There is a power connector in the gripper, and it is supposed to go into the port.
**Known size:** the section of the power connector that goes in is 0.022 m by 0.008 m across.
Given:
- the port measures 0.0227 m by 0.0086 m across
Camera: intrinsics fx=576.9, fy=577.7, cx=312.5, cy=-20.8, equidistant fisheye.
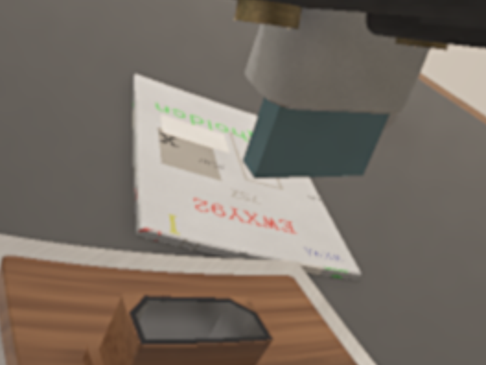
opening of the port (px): [199, 319]
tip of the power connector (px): [300, 165]
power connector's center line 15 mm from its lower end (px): [330, 88]
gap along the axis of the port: 2.90 cm
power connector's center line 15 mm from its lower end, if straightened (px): [339, 90]
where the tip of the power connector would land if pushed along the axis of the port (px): [234, 285]

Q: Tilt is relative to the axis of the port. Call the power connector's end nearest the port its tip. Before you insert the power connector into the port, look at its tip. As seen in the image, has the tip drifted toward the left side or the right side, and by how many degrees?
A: The right side, 5.8 degrees

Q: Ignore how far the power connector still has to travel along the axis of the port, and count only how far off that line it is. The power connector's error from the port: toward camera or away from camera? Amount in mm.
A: Away from camera, 14.1 mm.

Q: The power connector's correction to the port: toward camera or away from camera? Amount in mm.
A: Toward camera, 14.1 mm.

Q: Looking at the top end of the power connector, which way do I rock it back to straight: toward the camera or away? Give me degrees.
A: Away from the camera, 5.9°

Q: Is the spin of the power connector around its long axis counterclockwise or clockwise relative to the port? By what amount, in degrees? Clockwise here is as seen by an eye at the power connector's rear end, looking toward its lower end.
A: 0.2° clockwise
